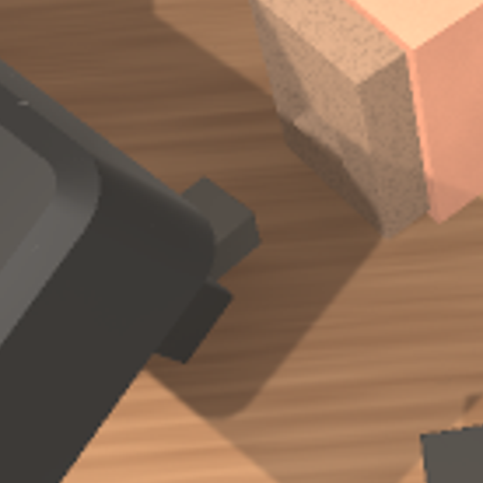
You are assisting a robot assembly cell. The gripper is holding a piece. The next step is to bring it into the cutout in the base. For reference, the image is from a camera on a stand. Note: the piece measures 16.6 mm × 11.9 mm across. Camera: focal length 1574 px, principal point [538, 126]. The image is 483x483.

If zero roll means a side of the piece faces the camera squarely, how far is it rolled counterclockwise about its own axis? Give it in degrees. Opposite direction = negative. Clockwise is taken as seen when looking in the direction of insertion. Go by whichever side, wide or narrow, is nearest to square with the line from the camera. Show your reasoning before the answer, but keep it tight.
Across its leading end, its midline runs from [207, 190] to [258, 228]
Square to the camera, that would run from [208, 180] to [257, 238]
So it's rolled about 36° counterclockwise
Answer: 36
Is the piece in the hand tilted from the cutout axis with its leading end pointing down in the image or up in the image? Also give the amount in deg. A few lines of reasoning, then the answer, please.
Leading end at [232, 209]
10 mm back along its center line: [198, 237]
If it were straight, that would be at [195, 235]
The difference has a component of 3.5 px down in the image
At about 4.63 px/mm, that's 3.5 / 4.63 = 0.8 mm
Its rear end leans asin(0.8 / 10) = 5° that way, so its leading end points up in the image
Answer: Up, 5°
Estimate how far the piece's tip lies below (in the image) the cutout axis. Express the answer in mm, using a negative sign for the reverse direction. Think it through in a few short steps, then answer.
Leading end at [232, 209], cutout at [314, 127]
Gap along the axis ≈ 23.9 mm
Pushed straight in, it lands at [319, 150]
Its miss has a component of 22.0 px down in the image
Scale that way ≈ 4.48 px/mm
Offset = 22.0 / 4.48 = 4.9 mm
Answer: 4.9
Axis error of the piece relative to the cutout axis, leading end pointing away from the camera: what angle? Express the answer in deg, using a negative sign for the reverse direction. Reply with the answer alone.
6
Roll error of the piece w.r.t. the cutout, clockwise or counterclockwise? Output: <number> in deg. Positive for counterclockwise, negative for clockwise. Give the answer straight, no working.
0
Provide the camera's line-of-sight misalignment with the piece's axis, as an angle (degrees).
71°
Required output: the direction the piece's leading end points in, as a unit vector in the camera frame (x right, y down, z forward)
[0.65, -0.58, 0.49]
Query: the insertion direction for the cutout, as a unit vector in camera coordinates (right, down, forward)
[0.74, -0.54, 0.41]
